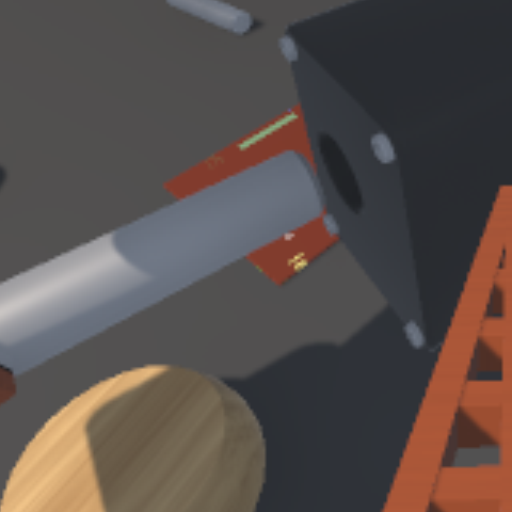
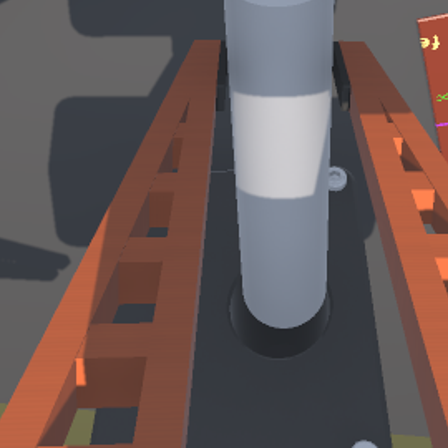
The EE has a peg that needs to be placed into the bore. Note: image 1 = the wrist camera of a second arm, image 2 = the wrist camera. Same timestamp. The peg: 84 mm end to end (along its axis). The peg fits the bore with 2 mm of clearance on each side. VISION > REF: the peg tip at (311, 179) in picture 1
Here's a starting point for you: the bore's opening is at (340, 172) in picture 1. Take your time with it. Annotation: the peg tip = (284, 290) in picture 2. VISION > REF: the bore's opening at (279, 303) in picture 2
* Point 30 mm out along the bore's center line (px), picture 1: (214, 236)
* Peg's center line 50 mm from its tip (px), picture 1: (75, 296)
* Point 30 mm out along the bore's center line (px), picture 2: (277, 212)
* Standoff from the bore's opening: 6.6 mm
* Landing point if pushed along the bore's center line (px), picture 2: (285, 308)
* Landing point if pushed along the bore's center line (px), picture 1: (337, 166)

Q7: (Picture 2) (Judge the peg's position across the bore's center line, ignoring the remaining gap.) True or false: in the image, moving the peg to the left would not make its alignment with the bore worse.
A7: True
